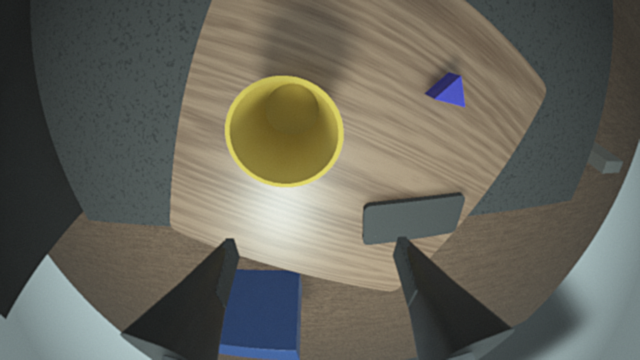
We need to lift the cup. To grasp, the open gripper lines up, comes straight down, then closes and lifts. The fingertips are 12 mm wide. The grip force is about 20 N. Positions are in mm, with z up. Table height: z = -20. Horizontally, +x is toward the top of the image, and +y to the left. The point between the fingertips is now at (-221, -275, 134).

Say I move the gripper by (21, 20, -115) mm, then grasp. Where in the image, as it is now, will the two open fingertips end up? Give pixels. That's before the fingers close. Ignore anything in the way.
(246, 131) and (339, 130)

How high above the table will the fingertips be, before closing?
39 mm

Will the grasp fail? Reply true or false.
true

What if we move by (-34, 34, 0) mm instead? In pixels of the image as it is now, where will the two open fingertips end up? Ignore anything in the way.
(201, 279) and (328, 286)

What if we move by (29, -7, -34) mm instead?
(254, 166) and (399, 166)
